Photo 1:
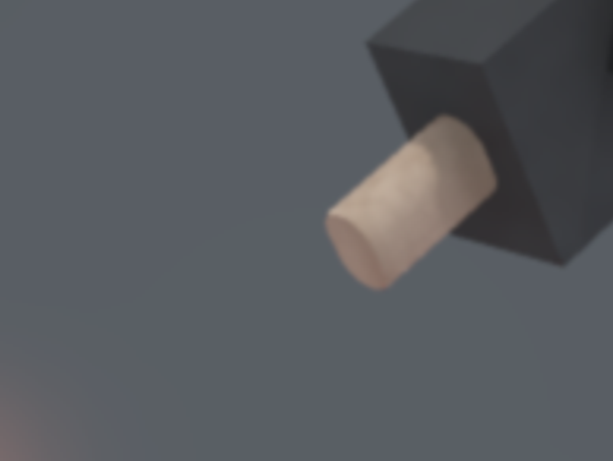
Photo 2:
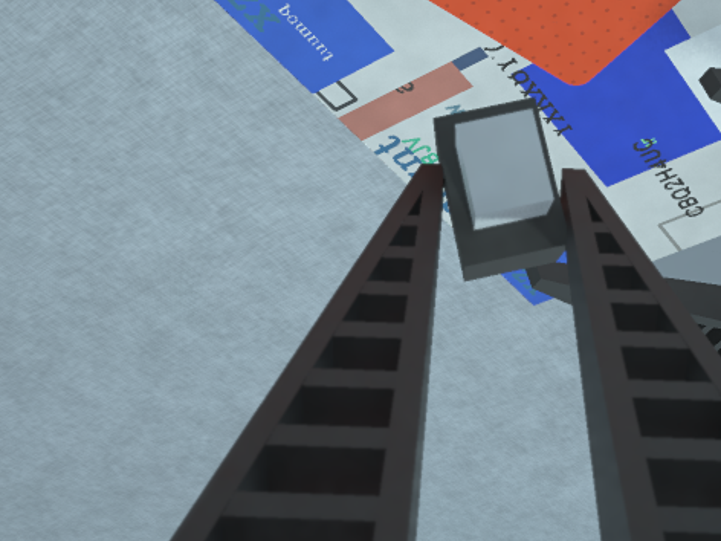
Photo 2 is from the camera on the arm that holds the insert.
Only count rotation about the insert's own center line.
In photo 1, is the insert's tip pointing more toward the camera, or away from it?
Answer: toward

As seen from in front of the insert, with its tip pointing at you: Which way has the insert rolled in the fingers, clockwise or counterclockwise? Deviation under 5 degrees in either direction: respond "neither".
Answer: clockwise

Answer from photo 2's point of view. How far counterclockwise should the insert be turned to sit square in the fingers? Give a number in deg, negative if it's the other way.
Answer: -14

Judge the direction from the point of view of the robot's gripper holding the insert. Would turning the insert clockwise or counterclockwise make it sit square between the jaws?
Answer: clockwise

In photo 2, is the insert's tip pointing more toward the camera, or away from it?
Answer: away

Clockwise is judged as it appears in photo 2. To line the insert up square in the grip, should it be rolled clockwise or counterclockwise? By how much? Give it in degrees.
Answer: 14 degrees clockwise
